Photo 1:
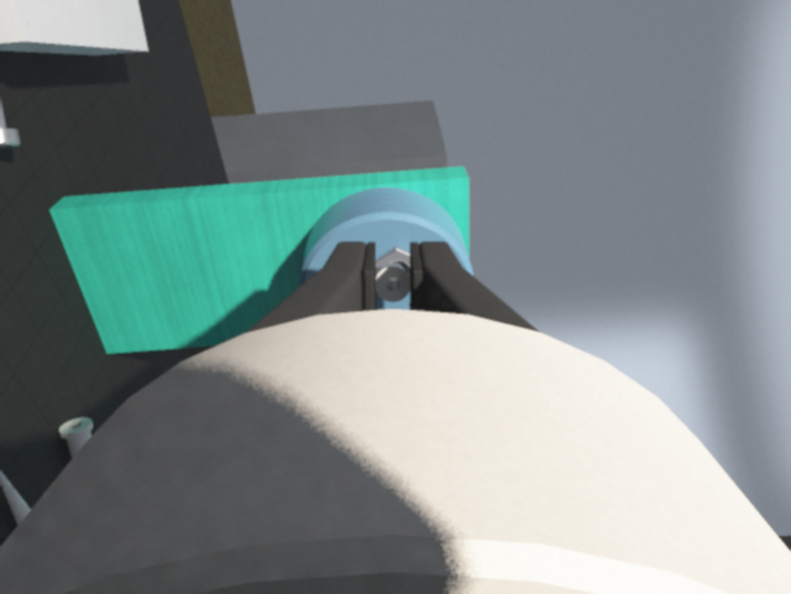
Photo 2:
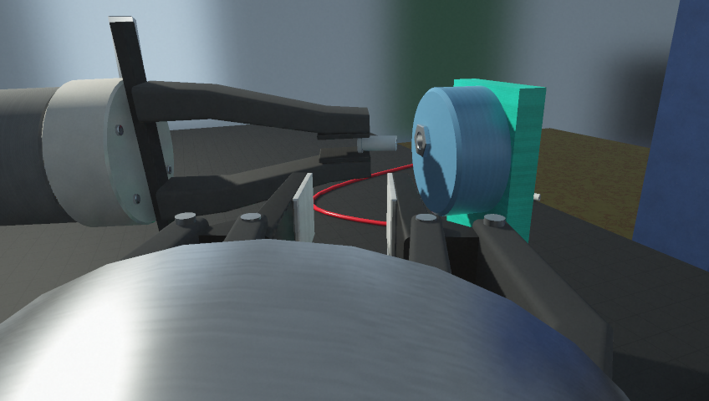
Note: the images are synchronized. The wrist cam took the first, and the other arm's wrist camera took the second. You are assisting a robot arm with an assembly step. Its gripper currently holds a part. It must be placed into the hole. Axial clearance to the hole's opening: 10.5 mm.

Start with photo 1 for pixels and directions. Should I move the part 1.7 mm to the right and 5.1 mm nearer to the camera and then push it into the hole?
Not yet. That move goes the wrong way. Swing the part's back end 21.1 deg further from the camera, pivoting on its tip. Move the part 1.7 mm to the right and 5.1 mm further from the camera. Then push it straight in.
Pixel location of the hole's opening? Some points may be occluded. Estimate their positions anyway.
x=397, y=272
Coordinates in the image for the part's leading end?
x=392, y=274
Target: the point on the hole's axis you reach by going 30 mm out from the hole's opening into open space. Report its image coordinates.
x=402, y=322
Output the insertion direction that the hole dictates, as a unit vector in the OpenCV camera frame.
[-0.04, -0.52, 0.85]
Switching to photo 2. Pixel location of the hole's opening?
x=419, y=140
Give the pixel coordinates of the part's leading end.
x=396, y=143
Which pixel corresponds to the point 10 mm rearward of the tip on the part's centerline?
x=376, y=143
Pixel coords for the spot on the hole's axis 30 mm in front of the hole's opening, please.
x=361, y=144
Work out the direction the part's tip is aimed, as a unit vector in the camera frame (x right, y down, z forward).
[0.99, 0.03, -0.16]
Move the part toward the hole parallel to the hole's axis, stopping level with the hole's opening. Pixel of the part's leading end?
x=415, y=142
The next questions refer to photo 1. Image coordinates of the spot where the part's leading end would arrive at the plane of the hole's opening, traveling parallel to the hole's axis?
x=391, y=259
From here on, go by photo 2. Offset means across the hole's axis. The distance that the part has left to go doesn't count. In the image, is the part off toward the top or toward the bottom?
Bottom
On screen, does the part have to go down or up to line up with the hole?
Up
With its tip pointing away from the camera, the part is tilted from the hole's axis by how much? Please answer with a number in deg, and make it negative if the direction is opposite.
-20.8
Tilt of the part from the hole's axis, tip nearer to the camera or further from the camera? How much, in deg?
20.8 deg nearer
